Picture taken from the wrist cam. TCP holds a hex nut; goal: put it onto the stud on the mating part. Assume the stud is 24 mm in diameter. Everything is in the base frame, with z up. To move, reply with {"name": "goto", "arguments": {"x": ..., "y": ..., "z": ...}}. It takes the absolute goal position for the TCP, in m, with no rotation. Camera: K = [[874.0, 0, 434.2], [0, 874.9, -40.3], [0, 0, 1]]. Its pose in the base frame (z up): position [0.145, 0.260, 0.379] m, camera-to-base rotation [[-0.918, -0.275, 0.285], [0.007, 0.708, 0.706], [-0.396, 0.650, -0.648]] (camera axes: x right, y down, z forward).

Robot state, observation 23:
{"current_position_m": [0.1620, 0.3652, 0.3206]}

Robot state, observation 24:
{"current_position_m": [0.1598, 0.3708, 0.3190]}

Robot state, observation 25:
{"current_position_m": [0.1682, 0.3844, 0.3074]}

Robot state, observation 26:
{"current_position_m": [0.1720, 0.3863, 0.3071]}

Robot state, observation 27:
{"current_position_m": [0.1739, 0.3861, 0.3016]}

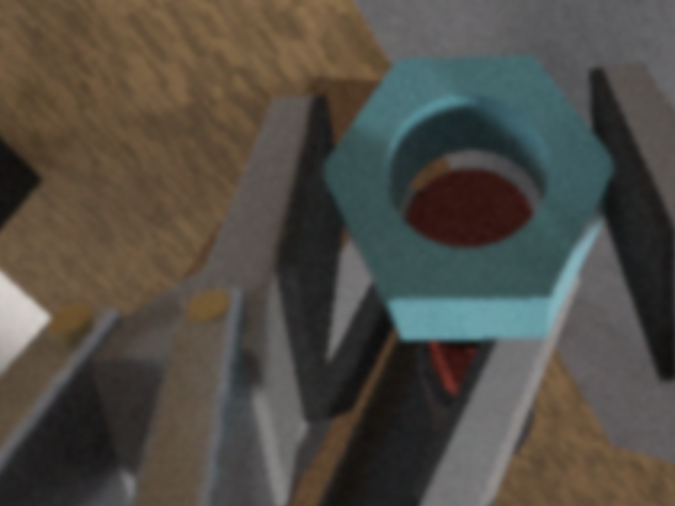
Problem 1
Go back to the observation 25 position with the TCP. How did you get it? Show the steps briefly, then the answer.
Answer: Now at [0.1739, 0.3861, 0.3016]
Move by [-0.0057, -0.0017, 0.0058]
x: 0.1739 - 0.0057 = 0.1682
y: 0.3861 - 0.0017 = 0.3844
z: 0.3016 + 0.0058 = 0.3074
Final answer: {"name": "goto", "arguments": {"x": 0.1682, "y": 0.3844, "z": 0.3074}}
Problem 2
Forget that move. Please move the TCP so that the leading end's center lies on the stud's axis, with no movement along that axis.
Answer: {"name": "goto", "arguments": {"x": 0.1749, "y": 0.3859, "z": 0.3001}}
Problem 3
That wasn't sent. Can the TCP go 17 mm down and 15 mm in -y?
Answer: {"name": "goto", "arguments": {"x": 0.1739, "y": 0.3711, "z": 0.2846}}
